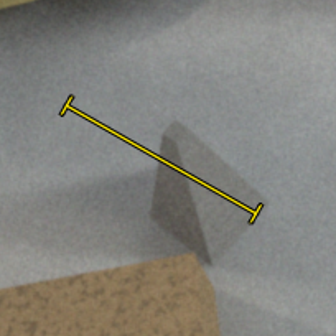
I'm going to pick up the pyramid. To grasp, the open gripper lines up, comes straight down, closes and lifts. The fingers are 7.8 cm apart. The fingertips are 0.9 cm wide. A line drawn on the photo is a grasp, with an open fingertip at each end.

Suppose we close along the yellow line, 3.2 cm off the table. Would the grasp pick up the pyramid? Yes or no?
Yes
